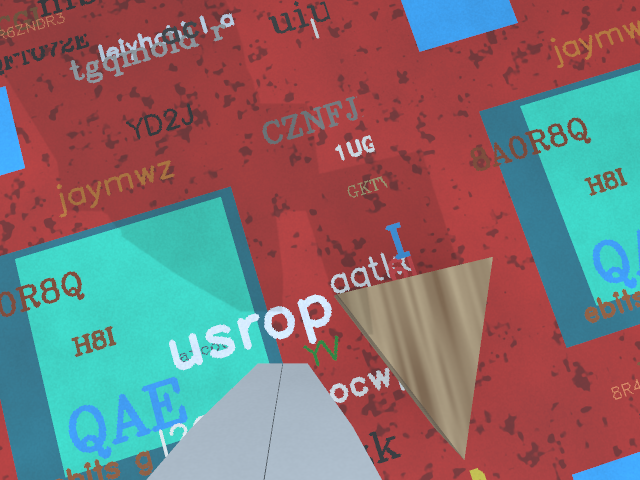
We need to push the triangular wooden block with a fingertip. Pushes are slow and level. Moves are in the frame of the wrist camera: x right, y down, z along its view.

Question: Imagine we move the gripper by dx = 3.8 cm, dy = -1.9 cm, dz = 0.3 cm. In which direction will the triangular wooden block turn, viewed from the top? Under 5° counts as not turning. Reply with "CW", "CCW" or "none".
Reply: CW

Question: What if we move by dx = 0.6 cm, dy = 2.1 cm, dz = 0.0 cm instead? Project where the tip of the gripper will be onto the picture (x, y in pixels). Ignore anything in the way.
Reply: (303, 456)

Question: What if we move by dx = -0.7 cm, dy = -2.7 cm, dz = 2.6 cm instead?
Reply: (268, 282)
